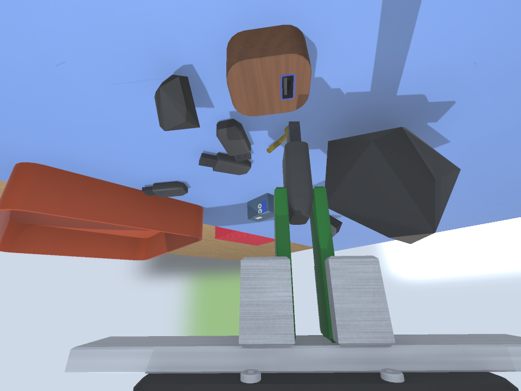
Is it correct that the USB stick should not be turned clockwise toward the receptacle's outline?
Yes
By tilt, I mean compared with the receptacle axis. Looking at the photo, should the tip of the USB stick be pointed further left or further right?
It should be pointed further left.
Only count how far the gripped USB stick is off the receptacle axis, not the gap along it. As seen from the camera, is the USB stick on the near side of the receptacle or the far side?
far
